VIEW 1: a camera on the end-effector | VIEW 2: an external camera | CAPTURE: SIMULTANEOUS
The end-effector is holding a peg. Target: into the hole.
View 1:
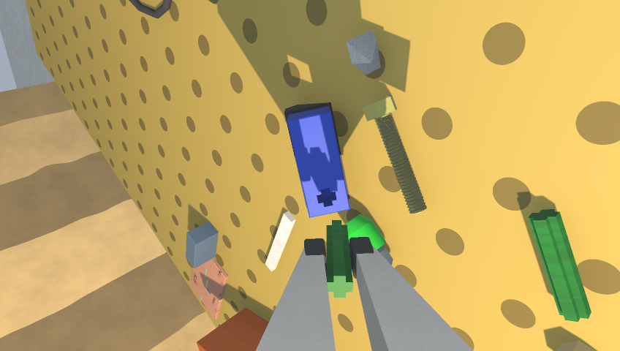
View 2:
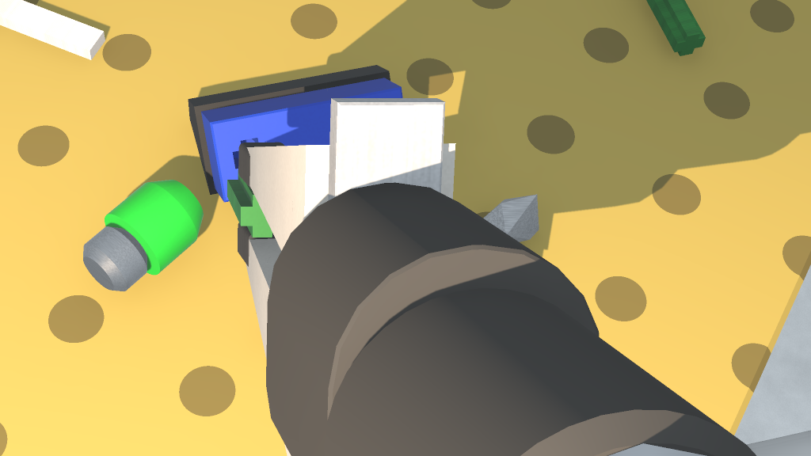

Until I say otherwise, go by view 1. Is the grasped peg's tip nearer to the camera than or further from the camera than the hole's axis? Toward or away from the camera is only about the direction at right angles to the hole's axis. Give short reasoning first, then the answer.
View 1: leading end at (336,229), hole at (326,197)
View 2: leading end at (246,188), hole at (252,157)
Let g be the gap along the axis, d the offset away from view 1's camera, and s the offset to the right in view 1
s ≈ 2.2 mm
In view 1 it looks 17.6 mm out along the axis: 0.37 g + 0.93 d - 0.01 s = 17.6
In view 2 it looks 5.9 mm out along the axis: 0.25 g - 0.5 d + 0.83 s = 5.9
Solving: g = 30.2 mm, d = 6.9 mm
=> further

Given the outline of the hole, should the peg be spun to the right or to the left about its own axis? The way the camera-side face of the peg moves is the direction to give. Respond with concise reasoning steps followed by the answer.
Across its leading end, its midline runs from (326,229) to (347,229)
Matched to the hole, that would run from (326,230) to (346,227)
So it's rolled about 10° to the right
=> left

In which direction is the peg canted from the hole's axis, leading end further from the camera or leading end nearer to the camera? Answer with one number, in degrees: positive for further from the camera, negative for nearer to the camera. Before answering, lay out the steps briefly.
If it were straight, the peg would be seen about 26° from end-on
It's seen about 30° from end-on
Its tail end leans 30 - 26 = 4° further from the camera, so its leading end points nearer to the camera
=> -4

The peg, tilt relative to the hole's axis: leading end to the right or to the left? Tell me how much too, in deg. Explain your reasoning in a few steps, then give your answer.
Leading end at (336,229)
30 mm back along its center line: (338,261)
If it were straight, that would be at (342,257)
The difference has a component of 4.8 px to the left
At about 2.15 px/mm, that's 4.8 / 2.15 = 2.2 mm
Its tail end leans asin(2.2 / 30) = 4° that way, so its leading end points to the right
=> right, 4 degrees
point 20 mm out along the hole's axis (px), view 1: (329,210)
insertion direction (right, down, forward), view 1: [-0.02, -0.30, 0.95]
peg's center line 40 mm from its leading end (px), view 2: (259,211)
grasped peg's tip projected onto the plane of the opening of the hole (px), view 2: (231,167)
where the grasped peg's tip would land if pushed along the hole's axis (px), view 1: (332,207)

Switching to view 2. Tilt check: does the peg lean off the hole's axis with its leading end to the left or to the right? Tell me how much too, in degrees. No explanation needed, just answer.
right, 4 degrees

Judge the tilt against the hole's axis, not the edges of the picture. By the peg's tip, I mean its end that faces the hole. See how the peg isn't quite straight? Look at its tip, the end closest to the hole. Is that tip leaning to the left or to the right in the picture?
Right

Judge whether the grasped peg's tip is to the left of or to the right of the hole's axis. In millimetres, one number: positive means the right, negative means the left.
-6.7

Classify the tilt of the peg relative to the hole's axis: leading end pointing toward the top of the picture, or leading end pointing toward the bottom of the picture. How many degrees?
down, 4 degrees

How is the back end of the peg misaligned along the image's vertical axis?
Tilted up
